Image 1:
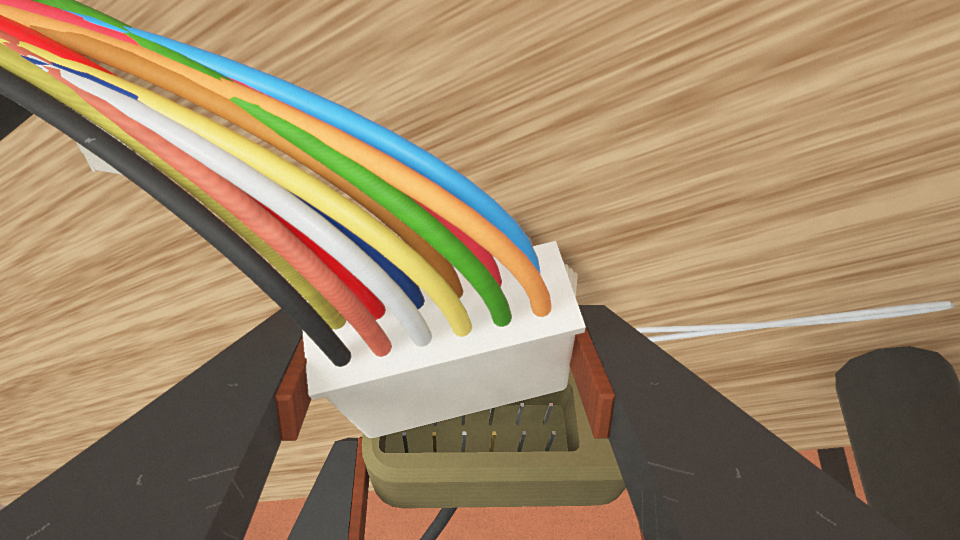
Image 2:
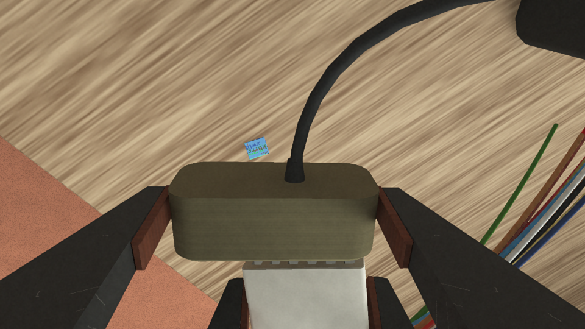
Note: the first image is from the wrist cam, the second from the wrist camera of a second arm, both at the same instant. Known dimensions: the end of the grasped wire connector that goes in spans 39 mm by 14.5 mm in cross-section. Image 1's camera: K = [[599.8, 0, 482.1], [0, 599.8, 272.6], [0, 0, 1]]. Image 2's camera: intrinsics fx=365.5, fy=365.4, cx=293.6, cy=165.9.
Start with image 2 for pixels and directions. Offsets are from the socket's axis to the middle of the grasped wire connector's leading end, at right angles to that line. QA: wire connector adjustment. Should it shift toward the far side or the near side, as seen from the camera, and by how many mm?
Near side, 4.4 mm

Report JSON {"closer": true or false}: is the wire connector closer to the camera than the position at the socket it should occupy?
{"closer": false}

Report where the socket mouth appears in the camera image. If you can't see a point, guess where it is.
[292, 240]

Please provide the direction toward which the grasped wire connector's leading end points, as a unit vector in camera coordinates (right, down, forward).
[-0.11, -0.96, -0.25]

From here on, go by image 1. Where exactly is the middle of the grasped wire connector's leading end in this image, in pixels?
[460, 378]

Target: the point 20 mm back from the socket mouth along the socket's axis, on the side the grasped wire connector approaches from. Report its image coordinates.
[484, 371]

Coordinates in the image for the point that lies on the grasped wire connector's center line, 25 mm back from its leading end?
[442, 327]

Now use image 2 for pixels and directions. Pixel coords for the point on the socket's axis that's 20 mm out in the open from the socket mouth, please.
[291, 292]

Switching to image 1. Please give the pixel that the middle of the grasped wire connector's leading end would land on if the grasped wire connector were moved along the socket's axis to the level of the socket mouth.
[459, 397]

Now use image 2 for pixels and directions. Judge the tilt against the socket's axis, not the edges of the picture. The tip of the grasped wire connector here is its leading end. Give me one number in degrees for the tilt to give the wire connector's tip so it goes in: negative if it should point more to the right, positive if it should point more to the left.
-8°

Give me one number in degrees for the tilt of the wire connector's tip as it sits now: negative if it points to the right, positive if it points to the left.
+8°

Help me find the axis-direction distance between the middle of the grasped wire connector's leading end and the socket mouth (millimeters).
8.8 mm

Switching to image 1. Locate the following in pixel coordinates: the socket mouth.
[479, 416]

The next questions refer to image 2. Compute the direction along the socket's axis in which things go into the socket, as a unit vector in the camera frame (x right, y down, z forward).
[0.03, -0.93, -0.37]

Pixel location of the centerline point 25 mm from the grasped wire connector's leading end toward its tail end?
[311, 321]

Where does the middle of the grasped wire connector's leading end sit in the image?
[303, 256]

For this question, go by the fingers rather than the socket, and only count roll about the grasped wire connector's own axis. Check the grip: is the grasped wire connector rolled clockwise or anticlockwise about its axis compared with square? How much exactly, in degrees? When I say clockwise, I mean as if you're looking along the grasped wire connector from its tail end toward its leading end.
Anticlockwise, 12 degrees

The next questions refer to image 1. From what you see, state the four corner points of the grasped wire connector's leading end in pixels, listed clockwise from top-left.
[356, 367], [547, 320], [569, 388], [366, 440]

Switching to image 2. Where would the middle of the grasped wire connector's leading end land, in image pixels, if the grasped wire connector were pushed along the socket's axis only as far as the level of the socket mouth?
[304, 233]

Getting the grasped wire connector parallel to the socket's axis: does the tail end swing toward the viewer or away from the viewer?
Away

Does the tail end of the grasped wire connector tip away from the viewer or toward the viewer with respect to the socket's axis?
Toward

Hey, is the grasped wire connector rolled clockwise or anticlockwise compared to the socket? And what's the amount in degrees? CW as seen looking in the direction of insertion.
Anticlockwise, 12 degrees

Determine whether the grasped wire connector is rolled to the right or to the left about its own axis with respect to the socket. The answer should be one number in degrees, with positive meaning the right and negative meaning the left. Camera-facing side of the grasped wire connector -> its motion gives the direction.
-12
